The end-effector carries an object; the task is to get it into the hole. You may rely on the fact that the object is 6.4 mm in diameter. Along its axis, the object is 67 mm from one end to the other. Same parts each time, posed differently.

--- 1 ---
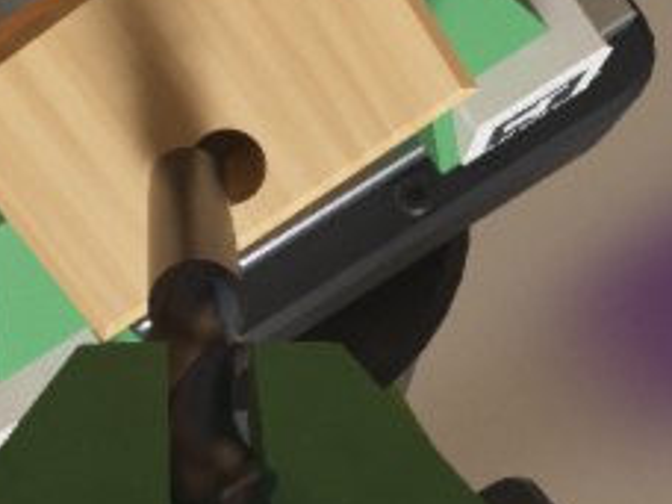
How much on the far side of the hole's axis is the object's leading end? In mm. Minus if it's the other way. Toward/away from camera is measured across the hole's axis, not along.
0.2
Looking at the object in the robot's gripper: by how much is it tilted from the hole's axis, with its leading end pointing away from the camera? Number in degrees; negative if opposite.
0
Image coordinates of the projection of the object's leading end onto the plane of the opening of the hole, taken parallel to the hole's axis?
[186, 176]
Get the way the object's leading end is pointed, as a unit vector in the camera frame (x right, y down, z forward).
[-0.04, -0.39, 0.92]
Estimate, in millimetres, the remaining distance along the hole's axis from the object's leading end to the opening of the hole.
2.1 mm

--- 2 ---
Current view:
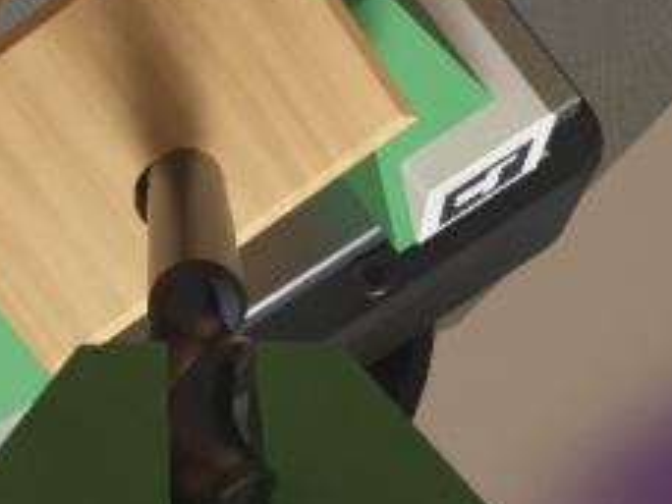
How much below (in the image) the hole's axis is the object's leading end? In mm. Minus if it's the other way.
-1.5
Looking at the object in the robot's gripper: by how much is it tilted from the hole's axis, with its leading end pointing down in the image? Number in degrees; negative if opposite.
-9
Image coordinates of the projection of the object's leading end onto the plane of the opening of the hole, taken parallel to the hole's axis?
[185, 178]
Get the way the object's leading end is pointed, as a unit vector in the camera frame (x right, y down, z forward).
[-0.04, -0.39, 0.92]
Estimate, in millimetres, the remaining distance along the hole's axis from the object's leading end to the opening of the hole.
Unclear when looking along the axis: roughly 0 to 8 mm. A look from the side would help.

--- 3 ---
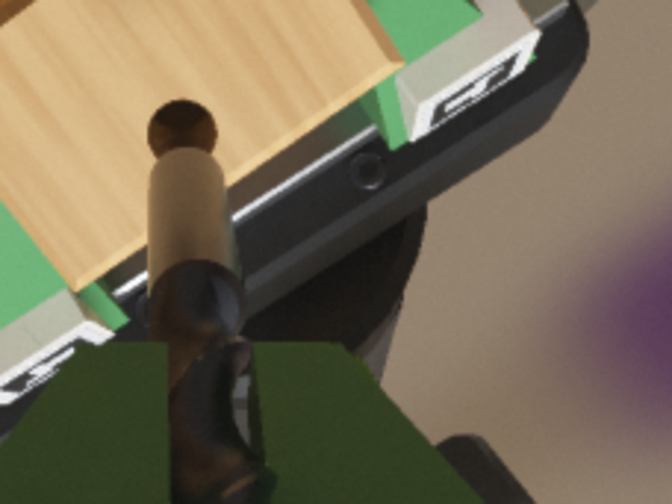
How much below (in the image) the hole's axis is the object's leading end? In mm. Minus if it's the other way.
0.0
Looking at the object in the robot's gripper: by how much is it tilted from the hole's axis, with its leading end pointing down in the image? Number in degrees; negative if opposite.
0
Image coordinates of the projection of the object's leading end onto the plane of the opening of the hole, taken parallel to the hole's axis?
[182, 134]
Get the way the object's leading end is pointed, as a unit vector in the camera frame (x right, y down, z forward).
[-0.04, -0.39, 0.92]
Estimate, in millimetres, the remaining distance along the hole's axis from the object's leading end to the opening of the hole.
Unclear when looking along the axis: roughly 9 to 23 mm. A look from the side would help.
